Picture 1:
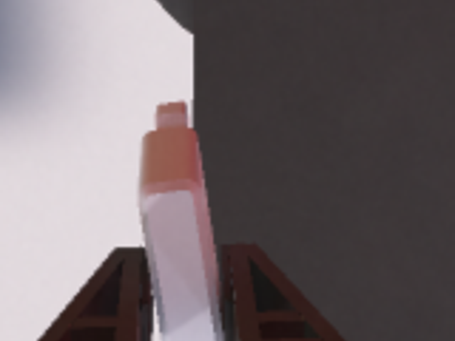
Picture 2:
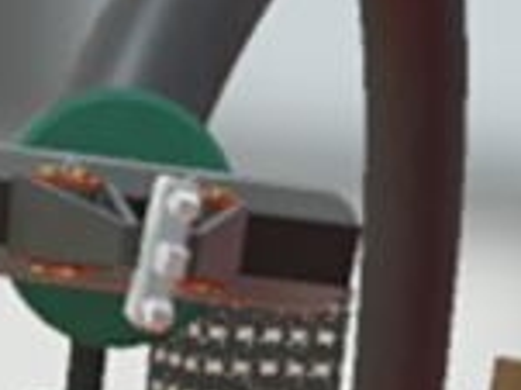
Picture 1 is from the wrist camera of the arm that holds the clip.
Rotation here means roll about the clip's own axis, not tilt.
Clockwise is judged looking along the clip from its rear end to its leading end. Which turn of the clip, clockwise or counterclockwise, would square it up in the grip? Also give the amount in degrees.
7° clockwise
